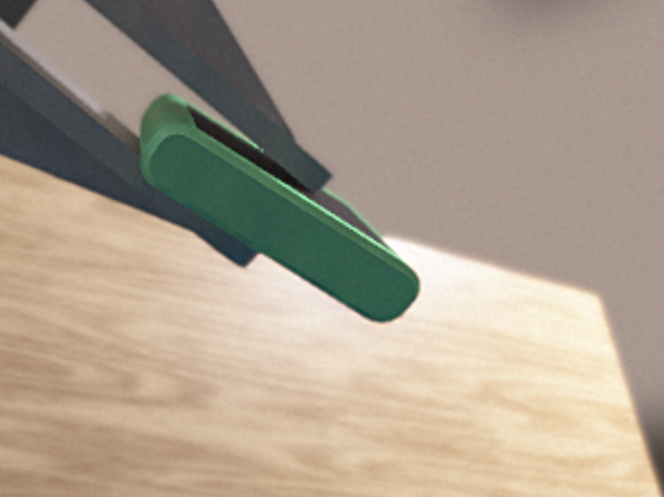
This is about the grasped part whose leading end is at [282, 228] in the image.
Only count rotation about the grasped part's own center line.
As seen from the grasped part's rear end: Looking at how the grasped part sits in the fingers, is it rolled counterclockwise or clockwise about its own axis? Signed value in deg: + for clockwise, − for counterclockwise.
7
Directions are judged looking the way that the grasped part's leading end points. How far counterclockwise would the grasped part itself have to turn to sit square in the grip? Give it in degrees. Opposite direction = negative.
7
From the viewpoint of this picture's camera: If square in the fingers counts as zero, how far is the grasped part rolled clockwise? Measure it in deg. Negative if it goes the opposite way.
-7
